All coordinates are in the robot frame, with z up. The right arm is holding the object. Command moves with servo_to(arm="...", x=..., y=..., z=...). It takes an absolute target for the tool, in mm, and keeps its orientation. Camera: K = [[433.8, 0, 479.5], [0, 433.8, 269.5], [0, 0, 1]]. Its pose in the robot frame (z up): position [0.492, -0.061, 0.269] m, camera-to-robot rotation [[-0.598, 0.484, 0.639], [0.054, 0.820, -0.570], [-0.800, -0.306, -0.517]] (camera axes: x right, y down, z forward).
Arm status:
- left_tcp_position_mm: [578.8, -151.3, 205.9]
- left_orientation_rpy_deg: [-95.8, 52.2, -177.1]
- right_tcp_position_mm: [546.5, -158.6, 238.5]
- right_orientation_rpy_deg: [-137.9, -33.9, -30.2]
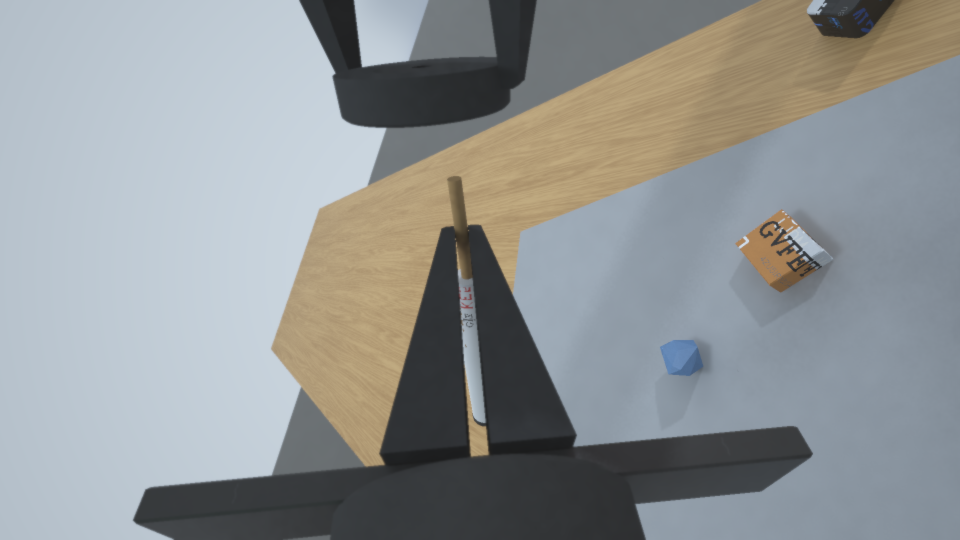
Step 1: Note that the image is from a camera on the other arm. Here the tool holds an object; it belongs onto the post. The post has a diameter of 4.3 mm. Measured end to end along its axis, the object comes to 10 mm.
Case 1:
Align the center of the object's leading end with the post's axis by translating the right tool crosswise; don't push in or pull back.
servo_to(arm="right", x=546.7, y=-167.2, z=233.6)
